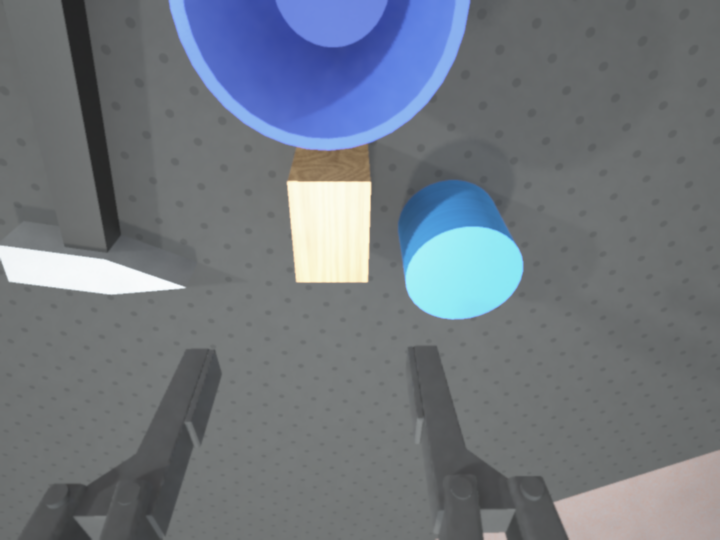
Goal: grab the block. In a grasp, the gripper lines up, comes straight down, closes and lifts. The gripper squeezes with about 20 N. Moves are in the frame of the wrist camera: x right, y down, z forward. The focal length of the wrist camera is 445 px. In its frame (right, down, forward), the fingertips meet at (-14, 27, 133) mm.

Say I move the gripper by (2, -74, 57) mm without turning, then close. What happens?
It's held firmly, and lifts cleanly.

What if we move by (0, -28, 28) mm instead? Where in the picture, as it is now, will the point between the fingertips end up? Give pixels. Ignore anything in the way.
(321, 265)

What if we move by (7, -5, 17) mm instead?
(338, 333)

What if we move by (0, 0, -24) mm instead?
(302, 380)

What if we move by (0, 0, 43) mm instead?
(324, 337)
